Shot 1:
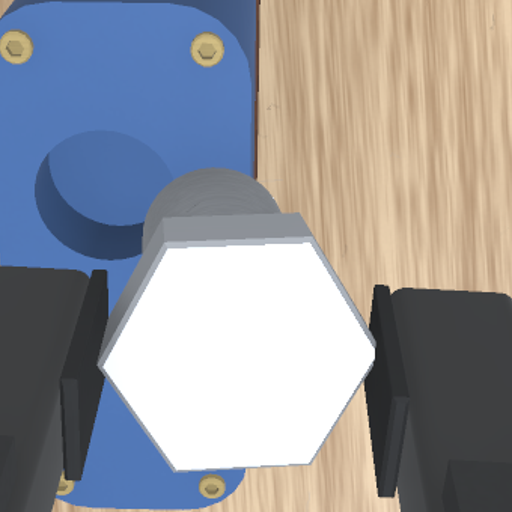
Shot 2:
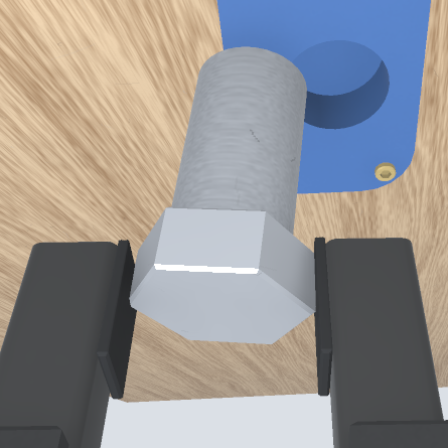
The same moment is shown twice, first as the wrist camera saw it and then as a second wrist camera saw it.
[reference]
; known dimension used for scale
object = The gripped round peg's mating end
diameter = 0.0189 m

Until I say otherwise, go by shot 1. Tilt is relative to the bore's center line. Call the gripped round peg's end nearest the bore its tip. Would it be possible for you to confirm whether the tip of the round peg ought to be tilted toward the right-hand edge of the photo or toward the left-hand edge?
It ought to be tilted toward the right-hand edge.

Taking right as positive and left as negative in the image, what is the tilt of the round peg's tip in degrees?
-3.7°

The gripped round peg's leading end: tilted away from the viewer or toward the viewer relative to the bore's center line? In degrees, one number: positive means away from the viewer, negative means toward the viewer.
12.4

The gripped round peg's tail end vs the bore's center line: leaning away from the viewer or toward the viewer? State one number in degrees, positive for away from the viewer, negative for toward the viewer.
-12.4

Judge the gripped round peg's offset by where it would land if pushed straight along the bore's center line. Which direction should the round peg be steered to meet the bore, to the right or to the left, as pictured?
It should be steered to the left.

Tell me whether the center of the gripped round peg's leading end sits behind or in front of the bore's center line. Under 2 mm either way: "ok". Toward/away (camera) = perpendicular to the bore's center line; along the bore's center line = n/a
ok
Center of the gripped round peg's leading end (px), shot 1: (214, 237)
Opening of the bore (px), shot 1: (105, 197)
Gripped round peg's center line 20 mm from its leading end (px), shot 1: (224, 285)
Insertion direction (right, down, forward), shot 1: [0.03, -0.51, 0.86]
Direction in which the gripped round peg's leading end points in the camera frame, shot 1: [-0.08, -0.33, 0.94]
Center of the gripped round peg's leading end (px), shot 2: (252, 87)
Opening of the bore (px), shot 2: (336, 87)
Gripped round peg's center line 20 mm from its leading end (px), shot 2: (238, 181)
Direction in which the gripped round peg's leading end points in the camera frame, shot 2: [0.09, -0.85, 0.52]
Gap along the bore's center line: 4 mm
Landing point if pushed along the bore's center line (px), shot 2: (252, 73)
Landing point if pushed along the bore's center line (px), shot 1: (215, 223)
